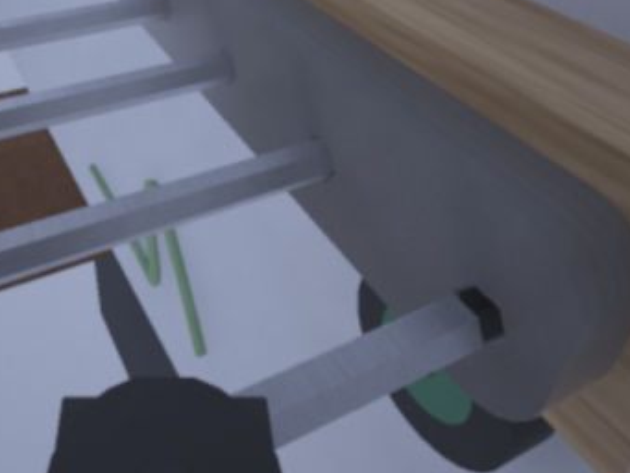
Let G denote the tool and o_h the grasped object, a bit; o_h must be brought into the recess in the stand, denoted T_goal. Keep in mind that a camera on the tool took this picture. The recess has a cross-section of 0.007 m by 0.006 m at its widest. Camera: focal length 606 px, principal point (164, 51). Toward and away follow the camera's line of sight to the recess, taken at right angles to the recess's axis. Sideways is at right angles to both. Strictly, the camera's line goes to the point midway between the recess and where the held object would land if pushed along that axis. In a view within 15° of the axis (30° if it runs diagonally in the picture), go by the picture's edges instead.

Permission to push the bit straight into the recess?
Yes. It's lined up and straight, so push it straight in.

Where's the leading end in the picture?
(462, 322)

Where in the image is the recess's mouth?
(478, 314)

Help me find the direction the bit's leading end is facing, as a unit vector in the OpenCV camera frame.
[0.92, -0.20, 0.35]

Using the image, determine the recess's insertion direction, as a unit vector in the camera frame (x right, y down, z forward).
[0.92, -0.20, 0.35]

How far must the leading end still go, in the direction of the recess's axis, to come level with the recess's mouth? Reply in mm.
2 mm

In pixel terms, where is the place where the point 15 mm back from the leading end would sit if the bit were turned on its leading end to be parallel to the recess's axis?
(360, 370)

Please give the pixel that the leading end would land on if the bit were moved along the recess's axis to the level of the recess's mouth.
(478, 314)
